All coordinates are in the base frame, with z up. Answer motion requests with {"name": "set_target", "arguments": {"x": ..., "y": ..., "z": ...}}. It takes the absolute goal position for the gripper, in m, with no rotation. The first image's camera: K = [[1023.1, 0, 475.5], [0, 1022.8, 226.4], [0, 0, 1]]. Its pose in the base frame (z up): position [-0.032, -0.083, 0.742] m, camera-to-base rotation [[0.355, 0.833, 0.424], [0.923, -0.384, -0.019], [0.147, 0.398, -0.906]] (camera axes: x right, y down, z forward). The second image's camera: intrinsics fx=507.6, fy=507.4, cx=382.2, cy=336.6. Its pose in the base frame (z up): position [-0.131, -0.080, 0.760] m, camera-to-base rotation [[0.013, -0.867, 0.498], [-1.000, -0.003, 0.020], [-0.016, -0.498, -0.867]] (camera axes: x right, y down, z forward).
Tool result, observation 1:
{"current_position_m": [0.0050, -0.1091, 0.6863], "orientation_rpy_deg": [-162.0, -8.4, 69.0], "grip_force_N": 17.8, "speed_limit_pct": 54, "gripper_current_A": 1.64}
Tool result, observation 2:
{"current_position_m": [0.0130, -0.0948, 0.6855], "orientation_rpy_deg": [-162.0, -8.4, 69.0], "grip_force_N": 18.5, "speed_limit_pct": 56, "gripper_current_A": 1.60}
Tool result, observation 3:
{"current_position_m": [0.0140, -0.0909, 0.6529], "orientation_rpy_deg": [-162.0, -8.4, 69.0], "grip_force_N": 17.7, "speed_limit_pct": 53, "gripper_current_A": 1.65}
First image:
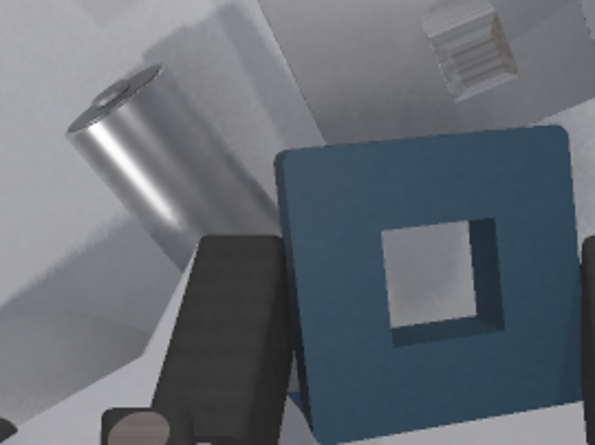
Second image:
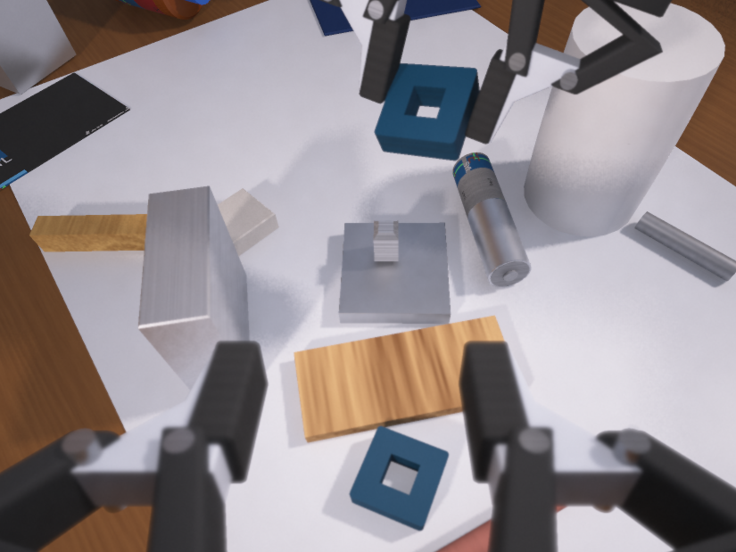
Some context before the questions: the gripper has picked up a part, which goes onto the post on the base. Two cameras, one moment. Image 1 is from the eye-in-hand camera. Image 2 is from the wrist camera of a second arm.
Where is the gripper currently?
[0.0140, -0.0909, 0.6529]
